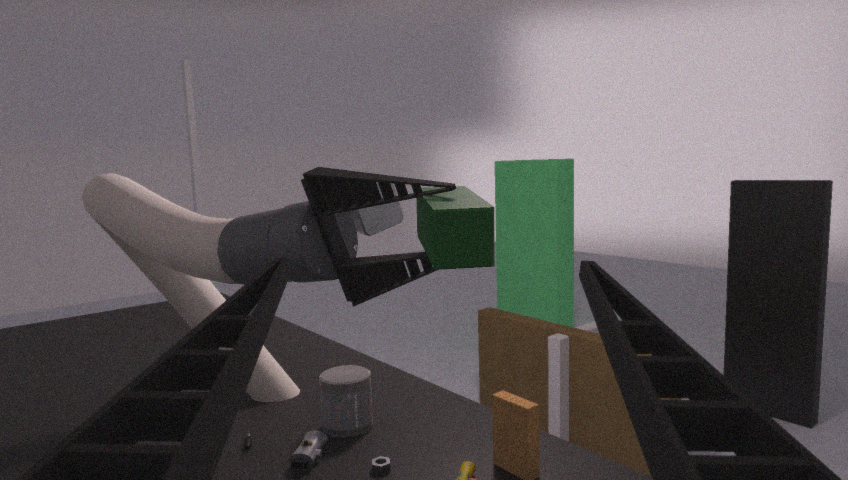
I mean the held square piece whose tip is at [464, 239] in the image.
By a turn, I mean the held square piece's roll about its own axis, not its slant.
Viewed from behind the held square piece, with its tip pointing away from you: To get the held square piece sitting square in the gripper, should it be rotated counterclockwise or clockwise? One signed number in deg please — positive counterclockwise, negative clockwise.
-17
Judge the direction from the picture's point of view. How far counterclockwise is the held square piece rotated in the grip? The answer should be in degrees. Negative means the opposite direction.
-17
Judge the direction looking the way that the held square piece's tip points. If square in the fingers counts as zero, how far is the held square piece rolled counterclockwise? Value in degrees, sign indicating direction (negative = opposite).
17
